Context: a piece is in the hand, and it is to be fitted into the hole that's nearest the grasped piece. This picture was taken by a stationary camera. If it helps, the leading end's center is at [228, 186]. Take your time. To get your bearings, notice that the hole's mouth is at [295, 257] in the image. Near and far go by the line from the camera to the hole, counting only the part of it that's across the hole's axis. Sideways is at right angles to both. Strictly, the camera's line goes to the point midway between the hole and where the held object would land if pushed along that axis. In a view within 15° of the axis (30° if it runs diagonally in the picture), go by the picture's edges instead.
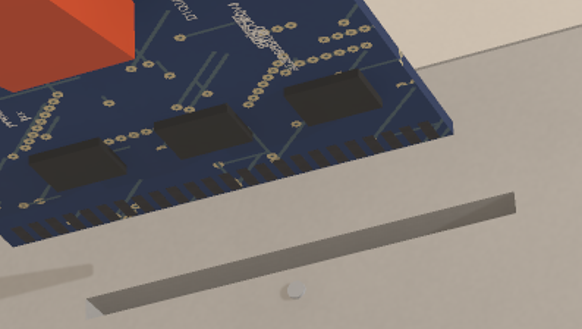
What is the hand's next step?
It's lined up and straight, so slide it straight in.
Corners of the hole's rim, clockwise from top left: [85, 298], [514, 191], [516, 213], [85, 319]
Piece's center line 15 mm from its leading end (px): [167, 119]
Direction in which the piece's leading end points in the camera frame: [0.37, 0.52, 0.77]
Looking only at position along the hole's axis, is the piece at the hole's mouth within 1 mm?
No
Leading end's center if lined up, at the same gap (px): [227, 184]
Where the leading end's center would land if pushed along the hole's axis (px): [296, 259]
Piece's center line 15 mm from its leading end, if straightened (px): [166, 120]
